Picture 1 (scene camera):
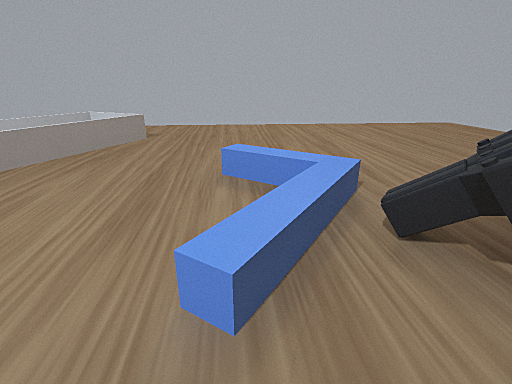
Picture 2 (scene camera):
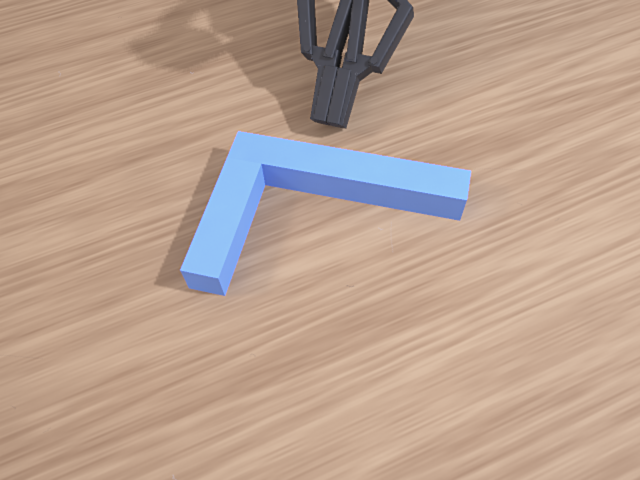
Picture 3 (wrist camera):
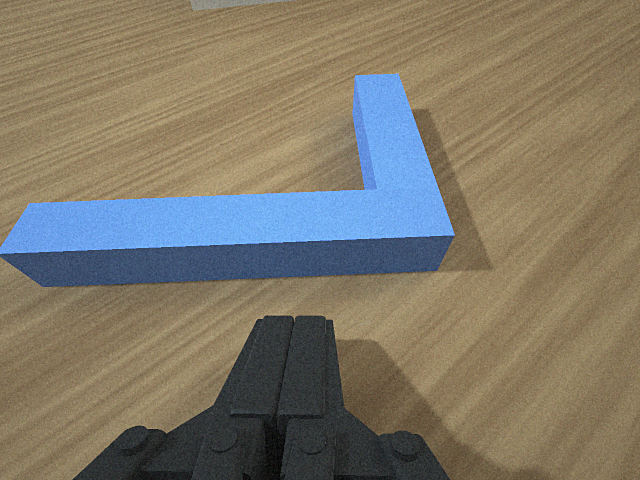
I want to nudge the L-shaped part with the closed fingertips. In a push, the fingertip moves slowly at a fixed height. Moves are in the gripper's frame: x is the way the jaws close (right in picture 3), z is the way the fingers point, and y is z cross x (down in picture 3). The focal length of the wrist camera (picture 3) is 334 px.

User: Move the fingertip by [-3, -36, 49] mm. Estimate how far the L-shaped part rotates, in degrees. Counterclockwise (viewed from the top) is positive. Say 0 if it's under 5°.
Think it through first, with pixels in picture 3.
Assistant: The push goes from [295, 345] to [296, 198].
In picture 3, it goes mostly up.
The center of mass is at [298, 198].
The push's line passes through the center of mass.
Pushing up, through the center of mass, slides it with almost no turn.
Answer: 0

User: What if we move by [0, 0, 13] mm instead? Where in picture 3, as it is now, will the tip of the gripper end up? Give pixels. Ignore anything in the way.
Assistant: [299, 322]
